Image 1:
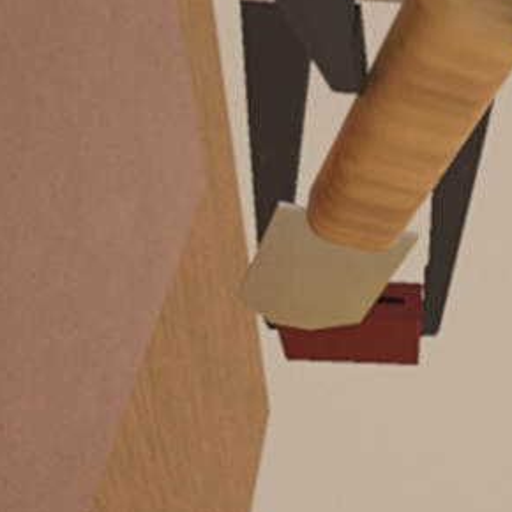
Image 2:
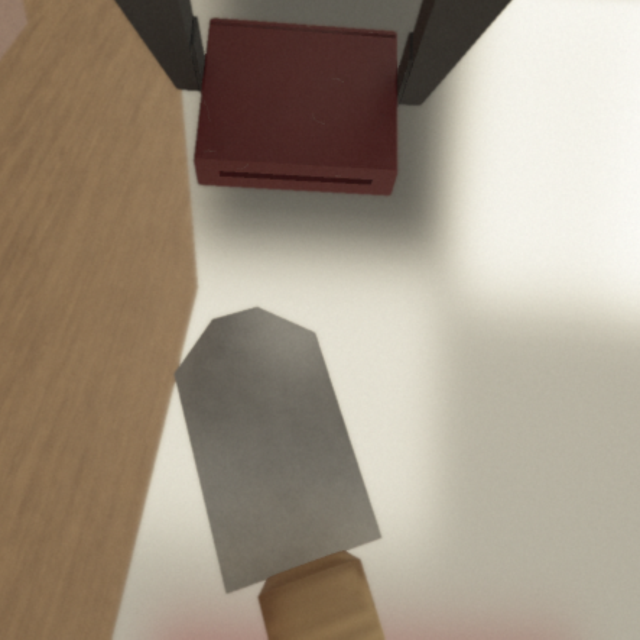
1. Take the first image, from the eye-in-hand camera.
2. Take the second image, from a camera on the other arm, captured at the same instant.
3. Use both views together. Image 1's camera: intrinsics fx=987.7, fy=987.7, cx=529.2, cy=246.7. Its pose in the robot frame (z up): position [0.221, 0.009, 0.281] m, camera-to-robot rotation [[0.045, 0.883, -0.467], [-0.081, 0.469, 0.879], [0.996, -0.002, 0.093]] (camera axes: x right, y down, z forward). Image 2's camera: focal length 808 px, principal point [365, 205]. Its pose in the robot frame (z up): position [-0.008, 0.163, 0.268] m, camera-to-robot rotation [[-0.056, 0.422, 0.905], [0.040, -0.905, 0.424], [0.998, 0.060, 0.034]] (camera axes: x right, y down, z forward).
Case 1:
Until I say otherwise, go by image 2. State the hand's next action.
Tilt the held putty knife's tail end 19° left and 5° away from the camera, pivoting on its leading end. Move the held putty knife 9.2 mm right and 16.5 mm toward the camera. Then slide it straight in.
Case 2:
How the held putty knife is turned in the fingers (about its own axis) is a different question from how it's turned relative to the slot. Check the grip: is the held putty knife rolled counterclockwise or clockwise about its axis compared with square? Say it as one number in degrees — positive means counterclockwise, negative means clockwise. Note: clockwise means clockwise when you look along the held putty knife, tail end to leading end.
1
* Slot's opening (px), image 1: [348, 298]
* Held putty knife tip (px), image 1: [290, 324]
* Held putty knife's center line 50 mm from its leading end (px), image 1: [360, 204]
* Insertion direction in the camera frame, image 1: [-0.11, 0.47, 0.88]
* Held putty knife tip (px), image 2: [234, 312]
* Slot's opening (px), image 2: [296, 178]
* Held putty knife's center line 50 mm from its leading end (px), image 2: [316, 602]
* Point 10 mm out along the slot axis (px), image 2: [293, 230]
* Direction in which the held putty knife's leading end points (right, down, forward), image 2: [-0.32, -0.84, 0.43]
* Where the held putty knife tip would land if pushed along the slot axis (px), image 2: [243, 212]
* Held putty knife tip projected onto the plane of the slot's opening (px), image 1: [299, 359]
